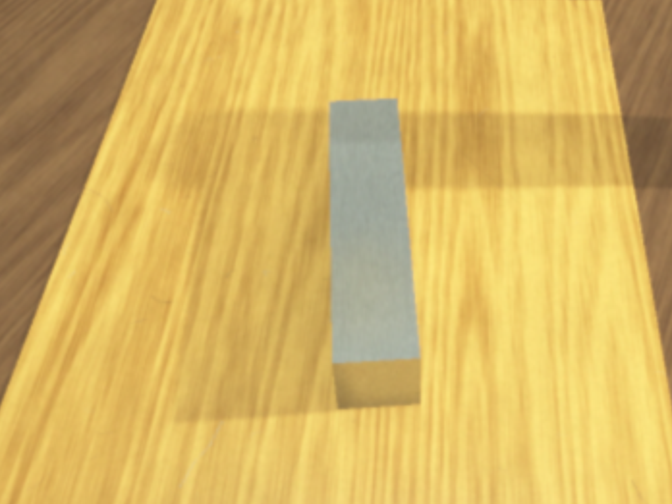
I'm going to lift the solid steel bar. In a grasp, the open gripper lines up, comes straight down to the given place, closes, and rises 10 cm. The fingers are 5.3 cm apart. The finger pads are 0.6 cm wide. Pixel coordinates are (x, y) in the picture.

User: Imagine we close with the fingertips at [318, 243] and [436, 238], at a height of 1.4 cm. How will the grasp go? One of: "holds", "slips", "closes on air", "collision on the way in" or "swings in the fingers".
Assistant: holds
